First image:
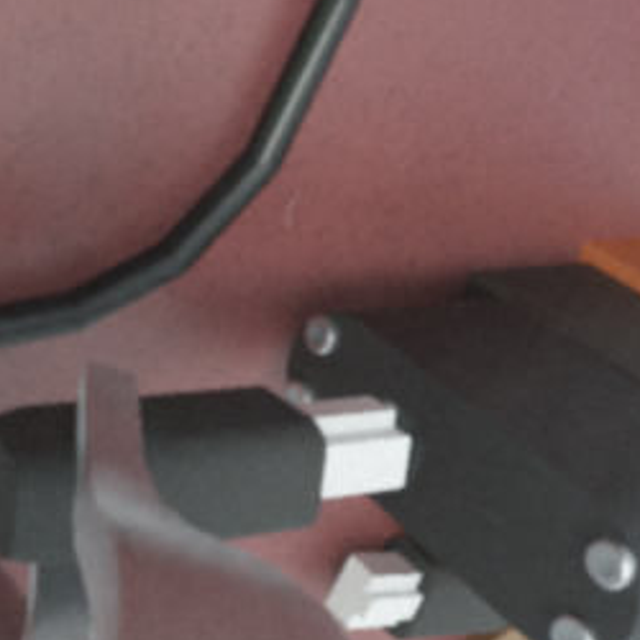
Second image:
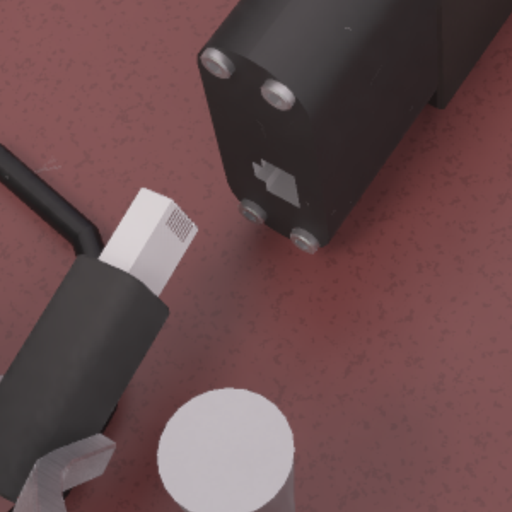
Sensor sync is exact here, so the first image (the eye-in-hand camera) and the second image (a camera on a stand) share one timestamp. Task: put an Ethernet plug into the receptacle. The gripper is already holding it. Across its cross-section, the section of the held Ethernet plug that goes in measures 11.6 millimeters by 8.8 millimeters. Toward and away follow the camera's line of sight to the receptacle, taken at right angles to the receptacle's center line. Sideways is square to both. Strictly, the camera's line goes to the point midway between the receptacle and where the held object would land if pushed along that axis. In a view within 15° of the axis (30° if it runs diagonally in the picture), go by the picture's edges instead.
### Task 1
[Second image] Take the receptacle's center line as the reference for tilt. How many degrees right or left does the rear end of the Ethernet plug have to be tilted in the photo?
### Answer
5.7° left.
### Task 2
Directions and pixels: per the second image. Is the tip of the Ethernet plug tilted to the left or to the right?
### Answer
The tip is tilted to the left.
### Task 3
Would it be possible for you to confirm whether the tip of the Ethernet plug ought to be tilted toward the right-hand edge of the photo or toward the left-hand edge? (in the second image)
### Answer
It ought to be tilted toward the right-hand edge.
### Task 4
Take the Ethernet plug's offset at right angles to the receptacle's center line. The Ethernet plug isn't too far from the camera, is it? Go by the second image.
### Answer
No, it isn't.
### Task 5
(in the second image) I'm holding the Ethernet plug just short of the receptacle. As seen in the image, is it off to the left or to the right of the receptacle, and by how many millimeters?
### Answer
To the left, 13.0 mm
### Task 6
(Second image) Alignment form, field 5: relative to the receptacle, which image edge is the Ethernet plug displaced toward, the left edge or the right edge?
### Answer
Left edge
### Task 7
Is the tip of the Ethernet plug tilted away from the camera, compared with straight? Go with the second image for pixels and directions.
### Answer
No
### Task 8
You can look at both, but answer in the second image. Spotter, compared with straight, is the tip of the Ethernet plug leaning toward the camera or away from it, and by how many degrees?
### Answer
Toward the camera, 5.7°
